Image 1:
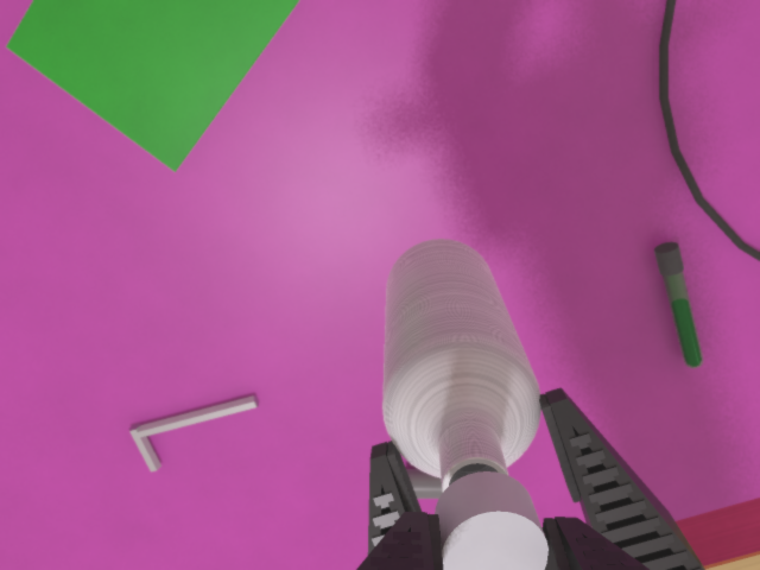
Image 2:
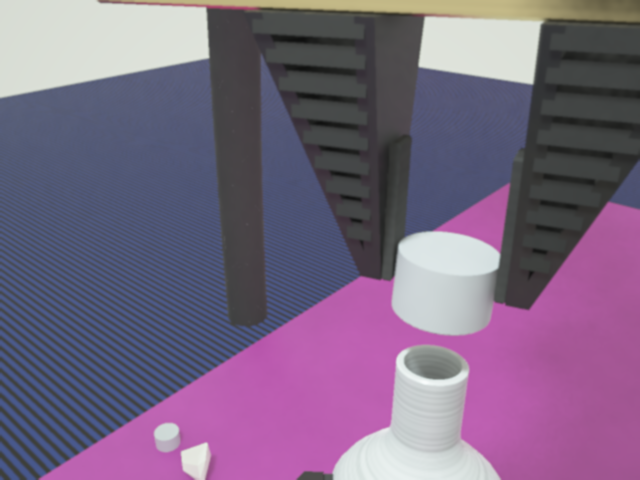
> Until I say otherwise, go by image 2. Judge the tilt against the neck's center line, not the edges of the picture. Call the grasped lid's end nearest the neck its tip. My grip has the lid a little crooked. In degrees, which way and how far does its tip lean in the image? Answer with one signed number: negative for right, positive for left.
2.4°

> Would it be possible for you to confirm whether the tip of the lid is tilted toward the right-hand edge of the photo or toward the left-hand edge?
It is tilted toward the left-hand edge.

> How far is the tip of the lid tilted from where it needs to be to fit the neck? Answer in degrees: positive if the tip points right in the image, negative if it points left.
-2.4°

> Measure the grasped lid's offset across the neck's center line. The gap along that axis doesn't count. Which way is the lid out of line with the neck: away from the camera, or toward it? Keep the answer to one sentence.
It is out of line away from the camera.

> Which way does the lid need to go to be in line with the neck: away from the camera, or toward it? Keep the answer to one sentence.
It needs to go toward the camera.

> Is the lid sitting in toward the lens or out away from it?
out

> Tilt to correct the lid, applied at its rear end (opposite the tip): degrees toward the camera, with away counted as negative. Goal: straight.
-1.5°

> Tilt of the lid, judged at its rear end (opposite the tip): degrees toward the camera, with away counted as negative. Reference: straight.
1.5°

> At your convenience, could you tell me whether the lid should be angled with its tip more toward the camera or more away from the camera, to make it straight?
Toward
